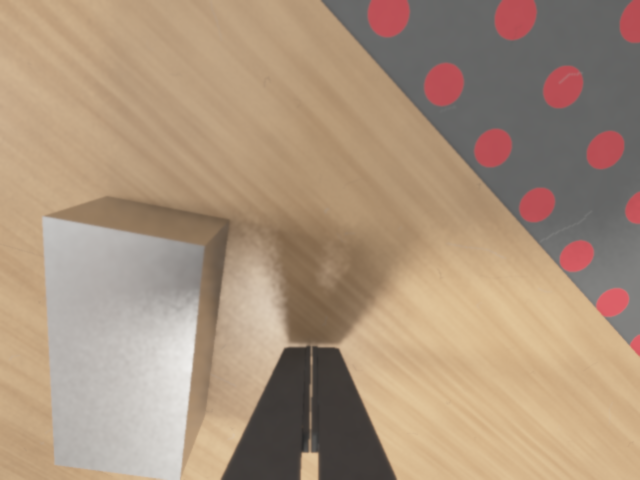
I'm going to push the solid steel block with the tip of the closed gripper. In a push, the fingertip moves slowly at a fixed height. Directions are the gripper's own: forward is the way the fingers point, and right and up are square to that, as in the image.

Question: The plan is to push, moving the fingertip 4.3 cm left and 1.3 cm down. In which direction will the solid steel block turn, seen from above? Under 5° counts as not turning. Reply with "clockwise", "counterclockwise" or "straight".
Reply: clockwise
